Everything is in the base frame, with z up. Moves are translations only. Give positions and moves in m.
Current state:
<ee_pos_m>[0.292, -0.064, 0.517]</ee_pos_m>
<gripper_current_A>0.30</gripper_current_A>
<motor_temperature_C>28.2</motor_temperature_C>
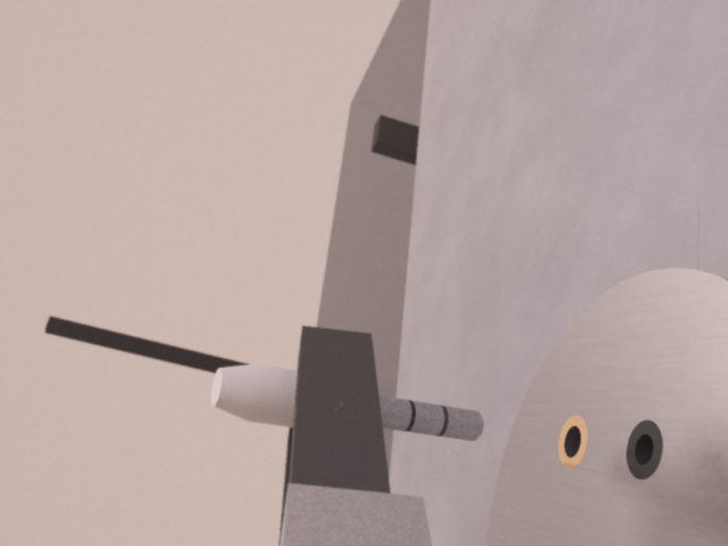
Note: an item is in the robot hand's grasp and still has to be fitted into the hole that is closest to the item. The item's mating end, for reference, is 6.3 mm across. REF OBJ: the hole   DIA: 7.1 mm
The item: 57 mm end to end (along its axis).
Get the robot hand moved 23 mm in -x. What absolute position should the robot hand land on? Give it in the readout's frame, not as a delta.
[0.269, -0.064, 0.517]
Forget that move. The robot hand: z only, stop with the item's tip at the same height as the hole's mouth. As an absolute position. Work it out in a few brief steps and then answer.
Now at [0.292, -0.064, 0.517]
Move by [0.000, 0.000, -0.024]
x: 0.292 + 0.000 = 0.292
y: -0.064 + 0.000 = -0.064
z: 0.517 - 0.024 = 0.493
Answer: [0.292, -0.064, 0.493]
